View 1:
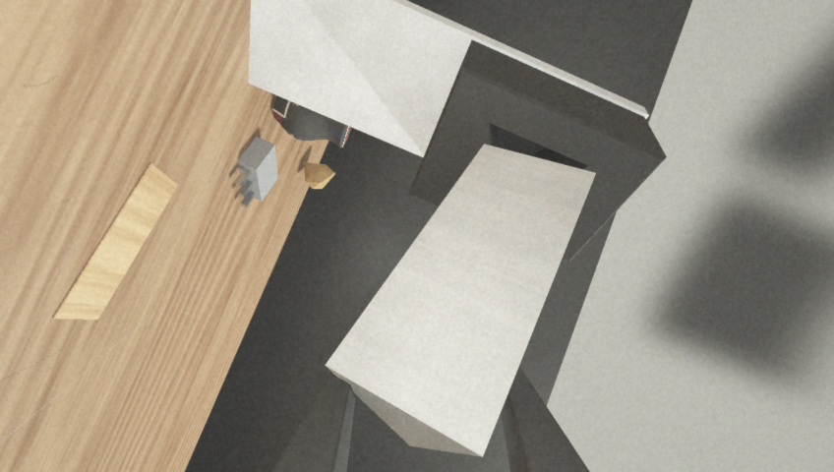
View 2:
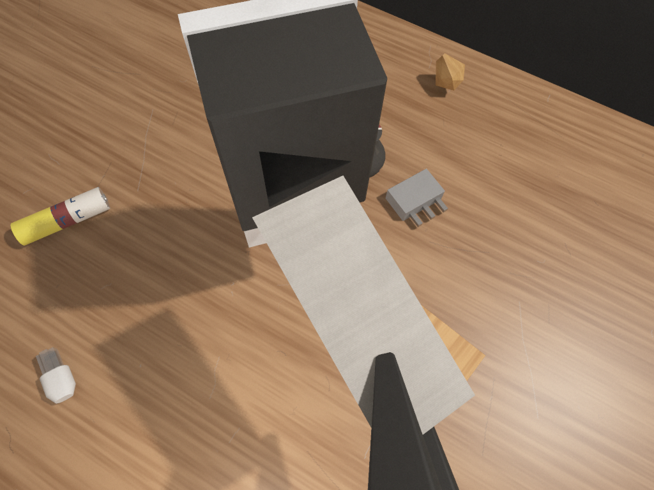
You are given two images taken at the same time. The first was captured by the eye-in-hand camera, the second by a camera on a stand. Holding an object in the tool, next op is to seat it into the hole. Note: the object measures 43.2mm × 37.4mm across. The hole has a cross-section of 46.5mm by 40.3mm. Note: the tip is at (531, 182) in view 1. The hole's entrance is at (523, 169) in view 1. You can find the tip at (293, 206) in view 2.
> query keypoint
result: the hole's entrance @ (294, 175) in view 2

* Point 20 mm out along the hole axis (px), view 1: (522, 194)
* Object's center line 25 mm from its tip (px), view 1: (509, 223)
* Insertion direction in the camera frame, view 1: [0.21, -0.64, 0.74]
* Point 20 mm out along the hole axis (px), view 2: (306, 213)
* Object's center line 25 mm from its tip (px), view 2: (322, 257)
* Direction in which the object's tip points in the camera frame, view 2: [-0.50, -0.86, 0.13]
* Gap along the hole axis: 16.3 mm
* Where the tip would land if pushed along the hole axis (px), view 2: (283, 175)
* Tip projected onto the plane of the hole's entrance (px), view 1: (531, 162)
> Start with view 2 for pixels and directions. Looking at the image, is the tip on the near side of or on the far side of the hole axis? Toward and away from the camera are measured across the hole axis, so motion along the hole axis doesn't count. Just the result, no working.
Near side
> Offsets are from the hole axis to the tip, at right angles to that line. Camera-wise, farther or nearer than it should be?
Nearer
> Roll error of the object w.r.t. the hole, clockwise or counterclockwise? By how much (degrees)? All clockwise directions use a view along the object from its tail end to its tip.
20 degrees counterclockwise
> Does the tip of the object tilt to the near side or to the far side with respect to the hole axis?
Near side
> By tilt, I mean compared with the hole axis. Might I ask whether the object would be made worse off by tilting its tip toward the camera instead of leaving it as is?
Yes
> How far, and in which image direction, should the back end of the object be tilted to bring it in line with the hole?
13° to the left
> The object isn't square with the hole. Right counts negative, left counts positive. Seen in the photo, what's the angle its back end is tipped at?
-13°
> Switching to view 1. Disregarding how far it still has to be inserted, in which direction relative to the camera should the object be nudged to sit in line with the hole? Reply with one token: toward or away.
away
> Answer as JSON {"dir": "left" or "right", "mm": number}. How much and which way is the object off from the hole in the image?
{"dir": "right", "mm": 3.7}
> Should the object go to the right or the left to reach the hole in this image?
The left
